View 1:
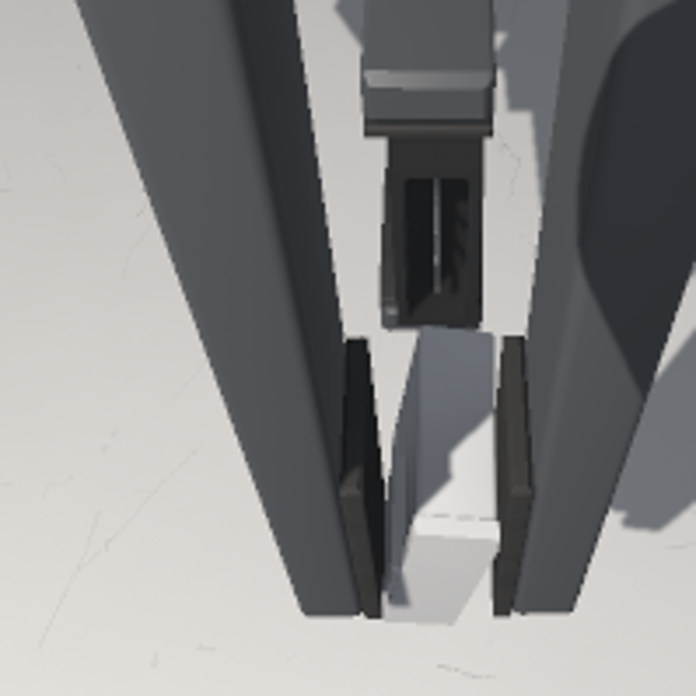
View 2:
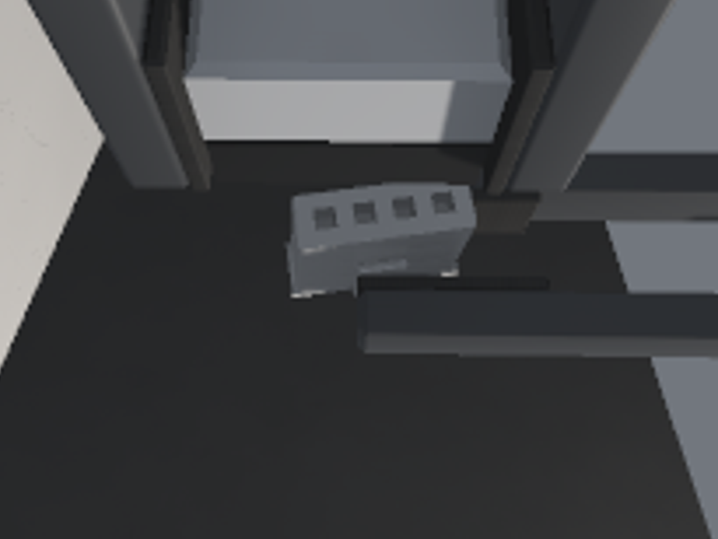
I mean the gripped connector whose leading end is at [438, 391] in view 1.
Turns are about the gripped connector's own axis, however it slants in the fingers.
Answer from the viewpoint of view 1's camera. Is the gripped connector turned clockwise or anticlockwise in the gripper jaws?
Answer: Clockwise

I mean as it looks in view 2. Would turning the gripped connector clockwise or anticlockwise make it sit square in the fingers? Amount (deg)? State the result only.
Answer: Clockwise, 10 degrees

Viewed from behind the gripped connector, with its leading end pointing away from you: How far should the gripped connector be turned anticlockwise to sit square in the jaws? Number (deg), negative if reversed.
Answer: +10

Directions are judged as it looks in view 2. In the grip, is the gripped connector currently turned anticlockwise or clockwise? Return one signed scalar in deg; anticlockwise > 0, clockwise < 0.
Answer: +10
